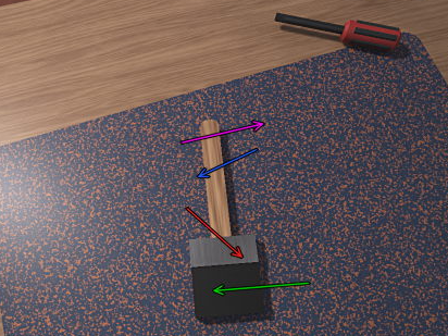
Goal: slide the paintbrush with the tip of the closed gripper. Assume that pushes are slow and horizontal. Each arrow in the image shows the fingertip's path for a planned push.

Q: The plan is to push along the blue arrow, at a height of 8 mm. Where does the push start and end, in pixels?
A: From [256, 149] to [198, 176]

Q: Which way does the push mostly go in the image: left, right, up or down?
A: left

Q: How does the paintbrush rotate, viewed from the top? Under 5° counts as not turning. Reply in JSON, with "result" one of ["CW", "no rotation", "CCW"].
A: {"result": "CCW"}
